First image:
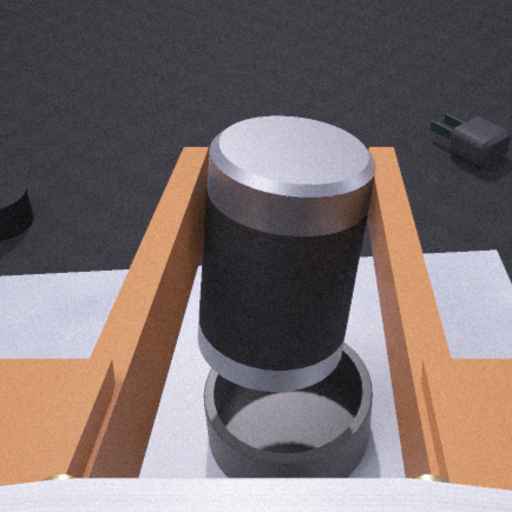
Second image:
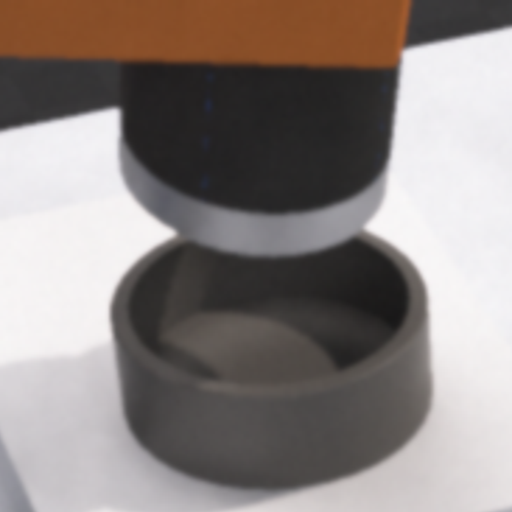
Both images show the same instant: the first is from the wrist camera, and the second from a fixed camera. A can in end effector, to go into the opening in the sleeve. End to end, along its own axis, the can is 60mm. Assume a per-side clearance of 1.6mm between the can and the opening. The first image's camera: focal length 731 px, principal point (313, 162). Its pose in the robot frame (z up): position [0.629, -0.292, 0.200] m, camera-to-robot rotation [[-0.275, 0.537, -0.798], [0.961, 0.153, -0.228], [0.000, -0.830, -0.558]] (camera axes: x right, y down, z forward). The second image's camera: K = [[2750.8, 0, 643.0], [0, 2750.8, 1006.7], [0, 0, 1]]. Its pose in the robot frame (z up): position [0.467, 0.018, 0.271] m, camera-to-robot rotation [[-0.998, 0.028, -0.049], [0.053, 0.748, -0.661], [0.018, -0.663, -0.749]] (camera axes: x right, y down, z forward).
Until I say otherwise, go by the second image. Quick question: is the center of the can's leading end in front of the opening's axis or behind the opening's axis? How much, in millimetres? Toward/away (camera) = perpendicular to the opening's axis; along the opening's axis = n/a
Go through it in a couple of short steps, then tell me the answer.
The second image: leading end at (253, 179), opening at (269, 300)
The first image: leading end at (270, 343), opening at (288, 387)
Let g be the gap along the axis, d the offset away from the second image's camera, and s the offset to the right in the second image
s ≈ -0.6 mm
In the second image it looks 17.3 mm out along the axis: 0.83 g + 0.56 d = 17.3
In the first image it looks -4.5 mm across the axis (right is positive): -0.97 d + 0.24 s = -4.5
Solving: g = 17.8 mm, d = 4.5 mm
=> Behind, 4.5 mm
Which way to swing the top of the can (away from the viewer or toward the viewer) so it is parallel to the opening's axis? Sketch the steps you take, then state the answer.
Leading end at (253, 179)
10 mm back along its center line: (257, 121)
If it were straight, that would be at (247, 117)
The difference has a component of 3.7 px toward the viewer
At about 3.72 px/mm, that's 3.7 / 3.72 = 1.0 mm
Its top leans asin(1.0 / 10) = 6° that way, so its leading end points away from the viewer
=> Away
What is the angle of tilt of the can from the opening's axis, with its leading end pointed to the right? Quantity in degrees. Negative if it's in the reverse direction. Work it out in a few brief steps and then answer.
Leading end at (253, 179)
10 mm back along its center line: (257, 121)
If it were straight, that would be at (247, 117)
The difference has a component of 9.5 px to the right
At about 7.02 px/mm, that's 9.5 / 7.02 = 1.4 mm
Its top leans asin(1.4 / 10) = 8° that way, so its leading end points to the left
=> -8
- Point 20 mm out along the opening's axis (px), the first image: (286, 338)
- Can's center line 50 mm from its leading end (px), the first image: (290, 183)
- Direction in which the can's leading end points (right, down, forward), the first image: [-0.12, 0.88, 0.45]
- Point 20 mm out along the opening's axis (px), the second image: (258, 182)
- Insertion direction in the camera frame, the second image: [-0.02, 0.66, 0.75]
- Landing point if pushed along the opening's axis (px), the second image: (263, 283)
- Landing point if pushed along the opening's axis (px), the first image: (272, 386)
